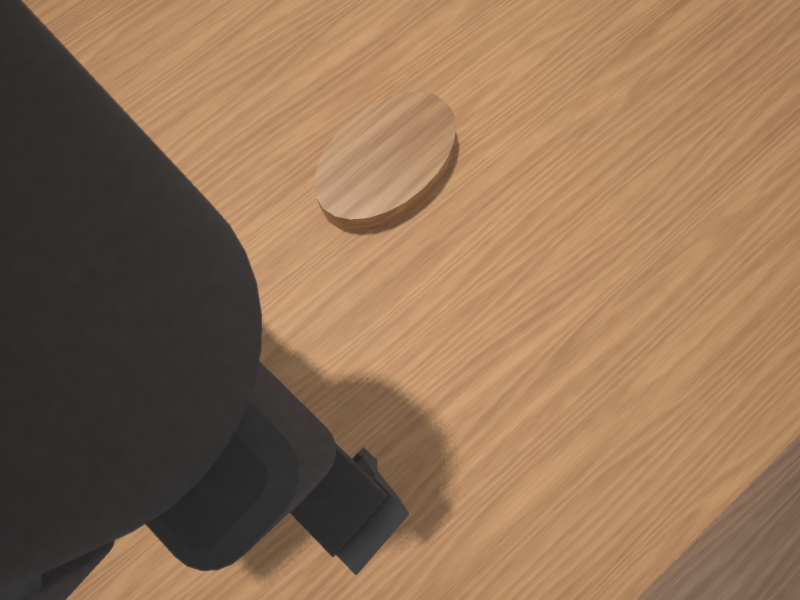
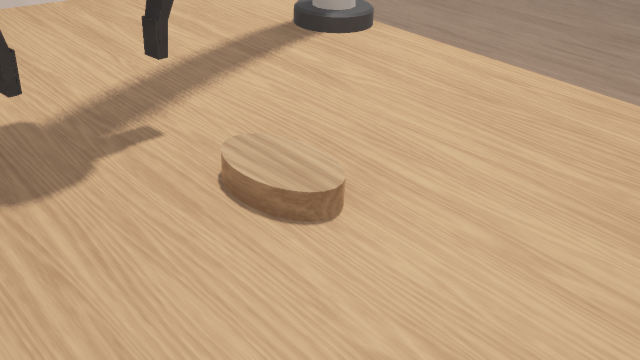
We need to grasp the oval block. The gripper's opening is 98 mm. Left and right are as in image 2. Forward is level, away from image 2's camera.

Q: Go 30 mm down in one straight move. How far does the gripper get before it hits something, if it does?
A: All the way
